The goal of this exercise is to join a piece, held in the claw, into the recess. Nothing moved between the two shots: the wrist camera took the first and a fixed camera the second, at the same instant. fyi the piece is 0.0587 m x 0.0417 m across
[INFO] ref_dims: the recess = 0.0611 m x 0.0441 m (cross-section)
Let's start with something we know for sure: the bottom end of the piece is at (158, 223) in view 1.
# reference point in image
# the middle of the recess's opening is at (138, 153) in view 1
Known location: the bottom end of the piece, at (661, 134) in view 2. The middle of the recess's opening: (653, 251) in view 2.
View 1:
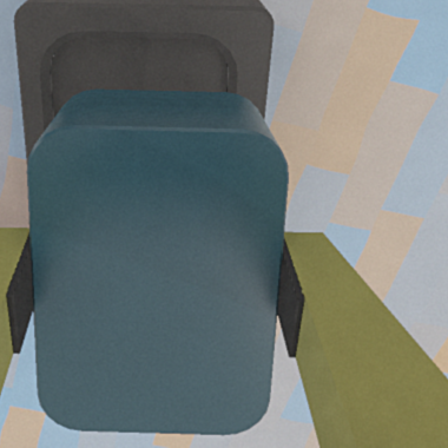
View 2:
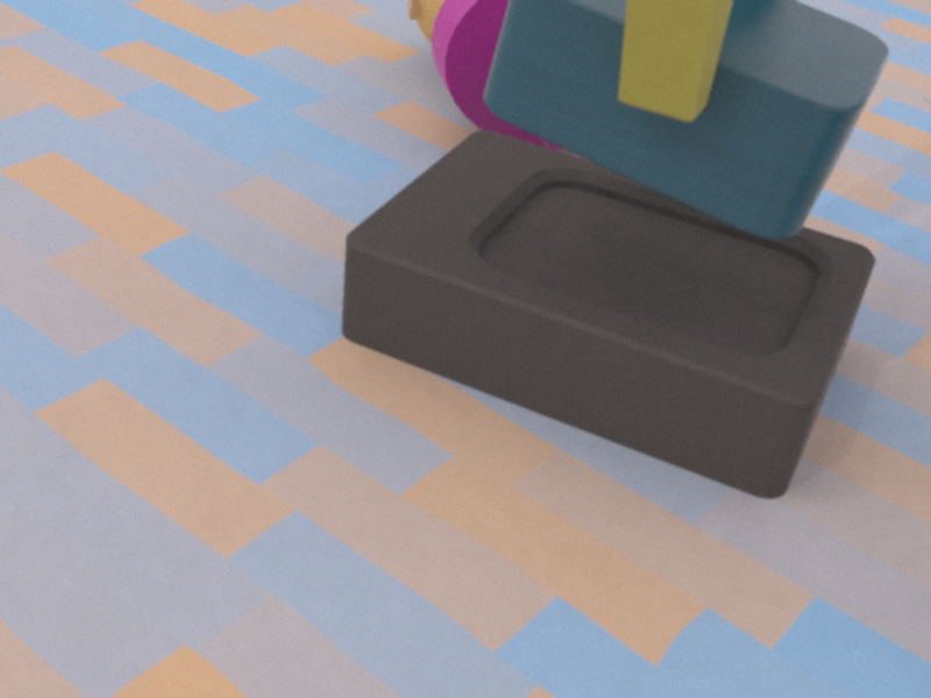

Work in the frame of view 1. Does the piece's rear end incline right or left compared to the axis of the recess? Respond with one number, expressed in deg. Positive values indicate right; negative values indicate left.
-1
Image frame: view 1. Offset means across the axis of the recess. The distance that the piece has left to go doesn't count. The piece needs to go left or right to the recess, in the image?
Left
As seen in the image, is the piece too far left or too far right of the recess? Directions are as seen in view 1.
Too far right
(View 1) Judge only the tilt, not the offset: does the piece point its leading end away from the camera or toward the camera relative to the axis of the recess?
Away
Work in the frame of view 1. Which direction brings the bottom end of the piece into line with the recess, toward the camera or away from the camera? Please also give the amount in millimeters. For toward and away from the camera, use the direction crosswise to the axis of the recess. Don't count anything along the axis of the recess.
Toward, 1.9 mm
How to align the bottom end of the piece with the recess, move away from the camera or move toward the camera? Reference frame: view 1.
Toward
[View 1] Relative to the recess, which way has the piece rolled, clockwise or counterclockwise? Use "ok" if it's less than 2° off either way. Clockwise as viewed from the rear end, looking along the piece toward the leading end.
ok
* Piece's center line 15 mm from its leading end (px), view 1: (156, 263)
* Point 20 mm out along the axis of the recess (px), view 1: (134, 197)
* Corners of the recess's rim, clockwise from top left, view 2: (462, 251), (552, 164), (832, 251), (779, 360)
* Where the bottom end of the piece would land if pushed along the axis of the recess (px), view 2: (634, 260)
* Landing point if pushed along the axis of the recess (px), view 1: (159, 161)
